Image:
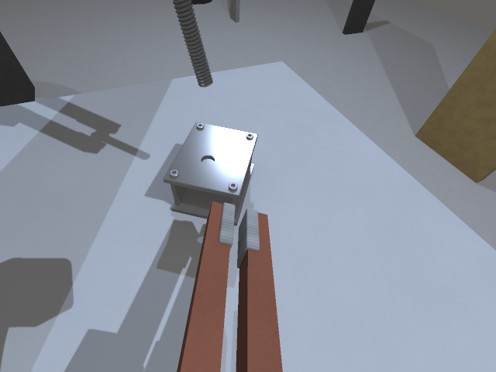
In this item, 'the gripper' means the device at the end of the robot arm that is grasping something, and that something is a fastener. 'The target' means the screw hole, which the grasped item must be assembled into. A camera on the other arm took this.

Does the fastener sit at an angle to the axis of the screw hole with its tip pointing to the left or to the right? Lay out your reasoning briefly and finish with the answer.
Tip at (206, 83)
30 mm back along its center line: (186, 16)
If it were straight, that would be at (202, 17)
The difference has a component of 16.1 px to the left
At about 2.39 px/mm, that's 16.1 / 2.39 = 6.7 mm
Its upper end leans asin(6.7 / 30) = 13° that way, so its tip points to the right
So: Right
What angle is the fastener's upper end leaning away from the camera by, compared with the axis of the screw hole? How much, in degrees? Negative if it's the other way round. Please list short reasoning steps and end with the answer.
If it were straight, the fastener would be seen about 61° from end-on
It's seen about 66° from end-on
Its upper end leans 66 - 61 = 5° further from the camera, so its tip points nearer to the camera
So: +5
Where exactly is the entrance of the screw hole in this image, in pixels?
(207, 159)
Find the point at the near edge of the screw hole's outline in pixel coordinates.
(208, 164)
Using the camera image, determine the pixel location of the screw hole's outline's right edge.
(214, 159)
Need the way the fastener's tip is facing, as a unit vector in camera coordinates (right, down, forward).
[0.16, 0.66, 0.73]
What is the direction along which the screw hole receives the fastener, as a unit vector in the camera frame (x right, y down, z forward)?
[-0.08, 0.63, 0.78]
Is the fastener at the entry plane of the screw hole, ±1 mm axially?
No
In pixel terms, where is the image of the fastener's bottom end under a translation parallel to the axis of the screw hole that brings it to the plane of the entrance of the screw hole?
(210, 159)
